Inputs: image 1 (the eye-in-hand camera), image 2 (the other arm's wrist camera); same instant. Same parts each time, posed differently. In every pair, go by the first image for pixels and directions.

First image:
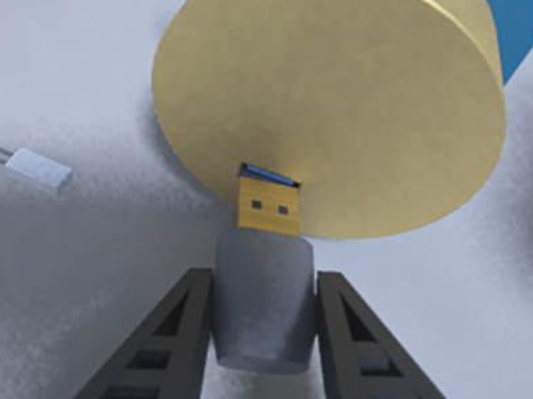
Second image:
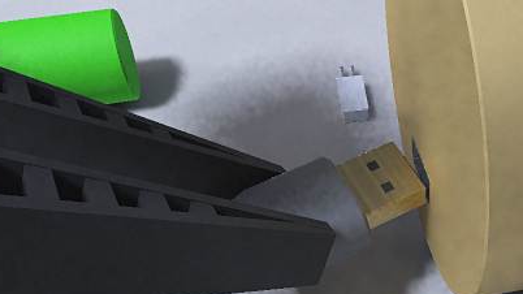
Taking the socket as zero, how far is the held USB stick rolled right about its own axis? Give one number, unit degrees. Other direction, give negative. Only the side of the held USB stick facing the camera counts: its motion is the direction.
9

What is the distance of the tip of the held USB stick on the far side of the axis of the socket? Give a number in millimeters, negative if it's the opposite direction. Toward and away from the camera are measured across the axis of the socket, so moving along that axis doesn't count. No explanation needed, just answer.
0.0

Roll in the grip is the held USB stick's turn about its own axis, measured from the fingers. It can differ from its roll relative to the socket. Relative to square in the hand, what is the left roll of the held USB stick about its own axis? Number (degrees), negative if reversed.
-20

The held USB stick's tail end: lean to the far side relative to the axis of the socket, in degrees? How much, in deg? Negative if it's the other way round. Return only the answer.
6

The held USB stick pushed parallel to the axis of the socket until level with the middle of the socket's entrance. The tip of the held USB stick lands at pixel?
(268, 180)

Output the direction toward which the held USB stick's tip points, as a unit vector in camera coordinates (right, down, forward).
[0.03, -0.78, 0.63]

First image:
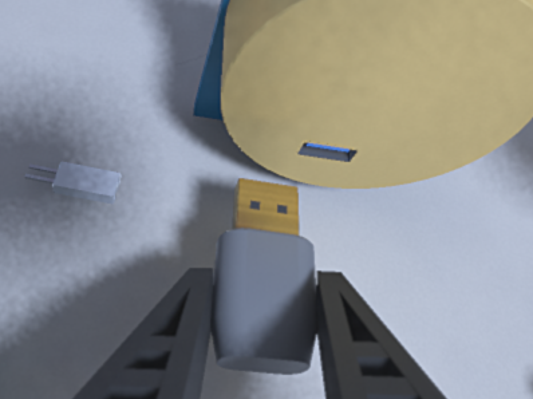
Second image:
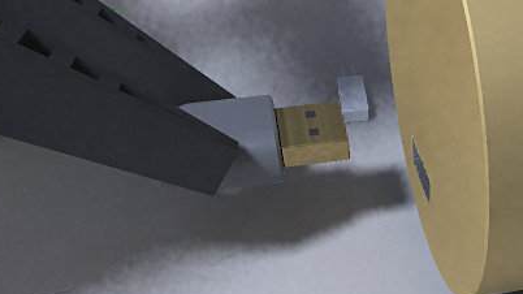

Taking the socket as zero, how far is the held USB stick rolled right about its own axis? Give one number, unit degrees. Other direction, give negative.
-1

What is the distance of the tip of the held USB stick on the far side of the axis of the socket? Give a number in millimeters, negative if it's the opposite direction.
-5.0

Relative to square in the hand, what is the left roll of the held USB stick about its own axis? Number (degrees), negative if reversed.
-14

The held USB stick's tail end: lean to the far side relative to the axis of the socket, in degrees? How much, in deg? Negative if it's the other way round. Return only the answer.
-2

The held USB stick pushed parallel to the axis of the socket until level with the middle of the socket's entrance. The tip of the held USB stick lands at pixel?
(265, 142)

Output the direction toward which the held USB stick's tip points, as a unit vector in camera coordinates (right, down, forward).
[0.03, -0.78, 0.63]
